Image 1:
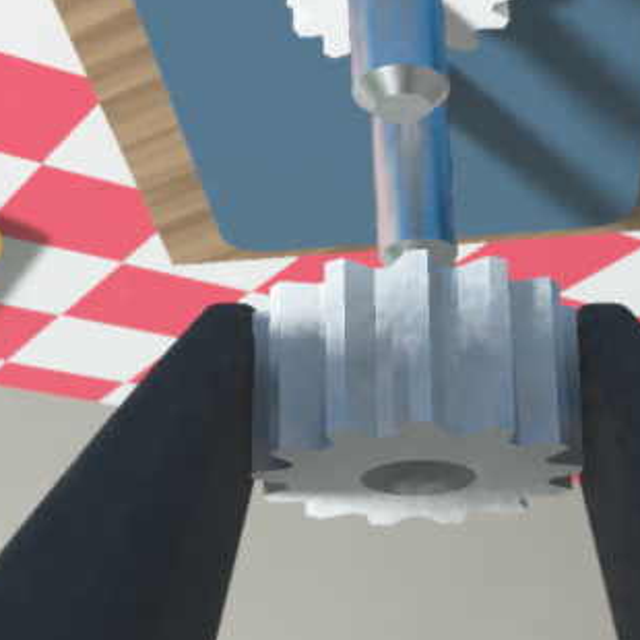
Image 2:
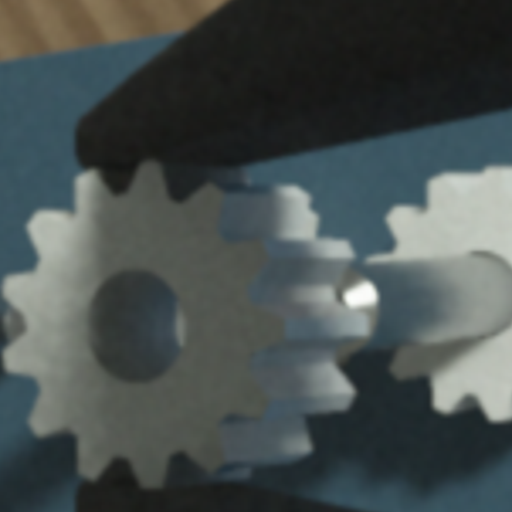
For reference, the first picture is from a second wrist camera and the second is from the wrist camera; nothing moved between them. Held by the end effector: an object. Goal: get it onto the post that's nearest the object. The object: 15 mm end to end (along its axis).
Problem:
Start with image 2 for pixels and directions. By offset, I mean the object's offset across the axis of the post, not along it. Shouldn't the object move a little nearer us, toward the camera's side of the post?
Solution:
No

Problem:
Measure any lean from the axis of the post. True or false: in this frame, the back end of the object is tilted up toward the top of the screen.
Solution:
True

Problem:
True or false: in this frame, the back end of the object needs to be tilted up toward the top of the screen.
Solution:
False
